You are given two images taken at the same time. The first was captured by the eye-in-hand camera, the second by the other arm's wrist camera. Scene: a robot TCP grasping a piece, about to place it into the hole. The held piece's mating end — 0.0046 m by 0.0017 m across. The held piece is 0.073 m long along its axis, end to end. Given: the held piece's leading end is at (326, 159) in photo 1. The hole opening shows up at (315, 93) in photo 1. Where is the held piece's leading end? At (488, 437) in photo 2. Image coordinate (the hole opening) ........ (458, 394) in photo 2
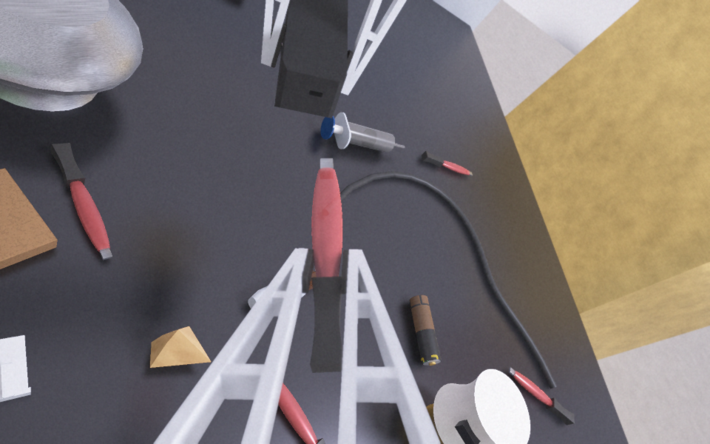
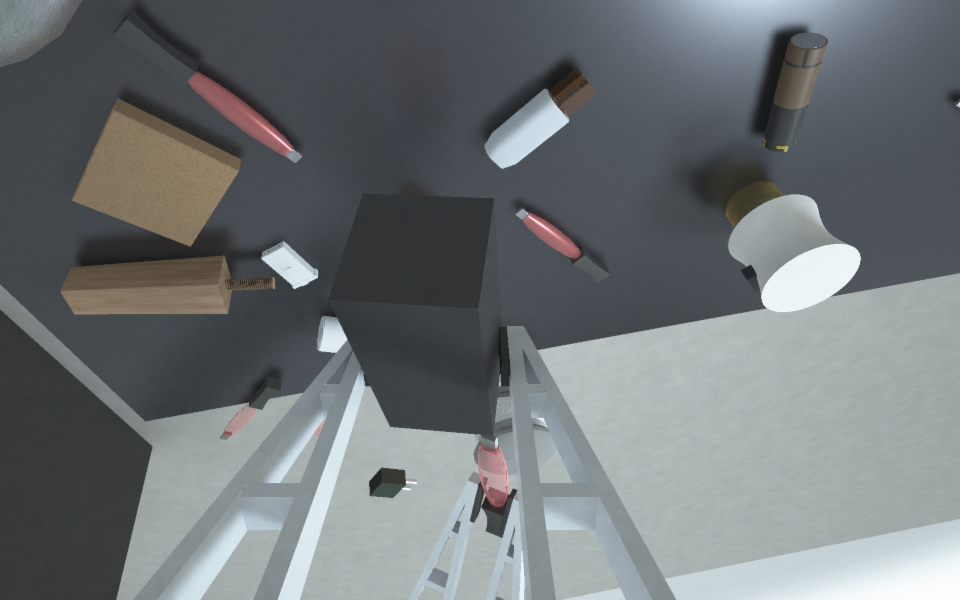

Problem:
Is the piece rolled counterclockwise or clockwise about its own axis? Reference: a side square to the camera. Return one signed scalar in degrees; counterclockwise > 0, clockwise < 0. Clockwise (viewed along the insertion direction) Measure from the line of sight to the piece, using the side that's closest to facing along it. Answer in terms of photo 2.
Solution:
29

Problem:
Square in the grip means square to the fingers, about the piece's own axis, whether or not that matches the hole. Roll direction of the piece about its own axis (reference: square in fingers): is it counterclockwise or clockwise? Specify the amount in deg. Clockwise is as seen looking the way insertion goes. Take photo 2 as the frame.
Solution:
0°

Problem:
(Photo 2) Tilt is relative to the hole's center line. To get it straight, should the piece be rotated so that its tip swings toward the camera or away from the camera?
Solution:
Toward the camera

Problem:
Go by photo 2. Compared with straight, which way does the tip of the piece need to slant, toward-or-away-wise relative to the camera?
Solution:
Toward the camera

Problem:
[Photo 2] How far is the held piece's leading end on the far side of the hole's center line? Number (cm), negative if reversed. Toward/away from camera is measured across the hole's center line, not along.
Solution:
0.00

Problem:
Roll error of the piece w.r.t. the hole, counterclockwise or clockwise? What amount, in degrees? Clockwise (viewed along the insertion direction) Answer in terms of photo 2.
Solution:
Counterclockwise, 16°

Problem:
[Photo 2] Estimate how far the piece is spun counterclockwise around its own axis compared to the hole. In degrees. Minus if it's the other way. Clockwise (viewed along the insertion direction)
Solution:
16

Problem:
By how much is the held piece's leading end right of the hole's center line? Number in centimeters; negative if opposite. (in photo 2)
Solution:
0.59
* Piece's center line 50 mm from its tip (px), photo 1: (327, 286)
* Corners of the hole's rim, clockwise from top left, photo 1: (309, 90), (323, 93), (321, 97), (308, 94)
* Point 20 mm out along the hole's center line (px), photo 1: (313, 133)
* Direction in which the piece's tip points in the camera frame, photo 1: [-0.04, -0.82, 0.56]
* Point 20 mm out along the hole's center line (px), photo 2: (465, 427)
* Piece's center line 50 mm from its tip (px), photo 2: (497, 502)
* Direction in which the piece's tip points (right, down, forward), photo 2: [-0.07, -0.65, -0.76]
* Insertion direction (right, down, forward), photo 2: [-0.06, -0.58, -0.81]
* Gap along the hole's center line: 2.98 cm
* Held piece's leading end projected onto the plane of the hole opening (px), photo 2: (482, 390)
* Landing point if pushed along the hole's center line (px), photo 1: (329, 99)

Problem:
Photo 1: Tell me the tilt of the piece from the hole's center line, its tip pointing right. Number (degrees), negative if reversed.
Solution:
-2

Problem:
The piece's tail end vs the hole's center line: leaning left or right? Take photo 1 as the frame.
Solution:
Right
